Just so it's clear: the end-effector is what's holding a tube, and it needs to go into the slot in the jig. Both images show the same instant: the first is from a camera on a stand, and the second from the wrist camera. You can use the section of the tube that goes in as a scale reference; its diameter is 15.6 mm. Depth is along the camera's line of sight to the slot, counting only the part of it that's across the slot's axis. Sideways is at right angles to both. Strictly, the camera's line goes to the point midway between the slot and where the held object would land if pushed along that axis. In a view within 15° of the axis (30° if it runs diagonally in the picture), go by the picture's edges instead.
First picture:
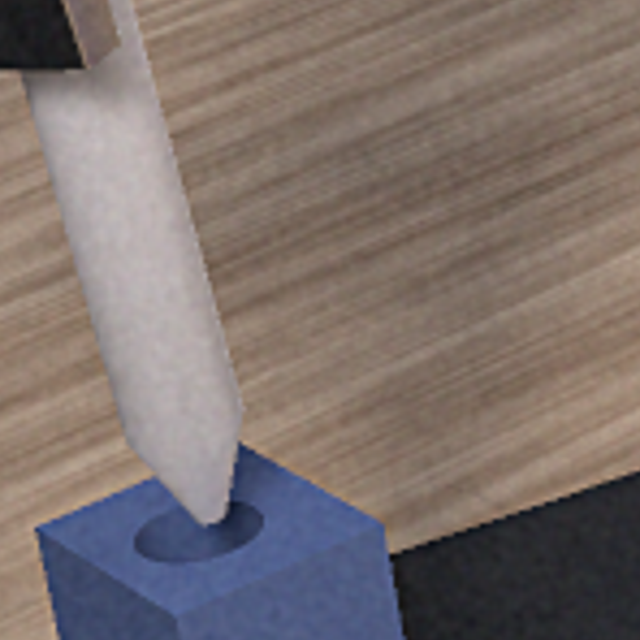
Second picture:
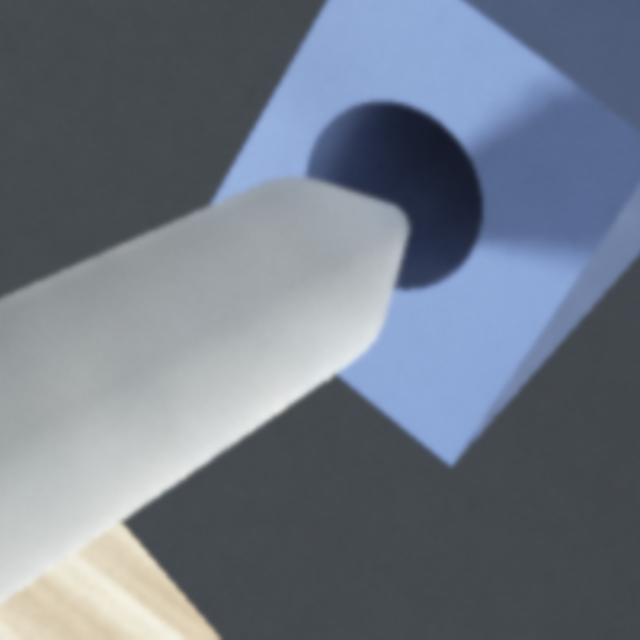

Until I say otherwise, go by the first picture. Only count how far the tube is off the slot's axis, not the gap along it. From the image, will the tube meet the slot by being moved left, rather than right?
Yes
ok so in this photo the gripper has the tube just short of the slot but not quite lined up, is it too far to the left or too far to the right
too far to the right
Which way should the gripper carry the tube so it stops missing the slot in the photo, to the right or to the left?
It should carry it to the left.
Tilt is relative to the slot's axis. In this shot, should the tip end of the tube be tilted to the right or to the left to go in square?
It should be tilted to the left.
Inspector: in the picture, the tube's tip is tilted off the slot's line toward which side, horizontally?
Right
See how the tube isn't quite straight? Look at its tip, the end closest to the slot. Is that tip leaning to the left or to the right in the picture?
Right
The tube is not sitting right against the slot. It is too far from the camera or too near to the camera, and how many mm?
Too near to the camera, by 0.6 mm.
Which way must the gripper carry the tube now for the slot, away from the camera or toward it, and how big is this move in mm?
Away from the camera, 0.6 mm.
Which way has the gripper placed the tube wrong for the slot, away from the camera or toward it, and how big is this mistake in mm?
Toward the camera, 0.6 mm.
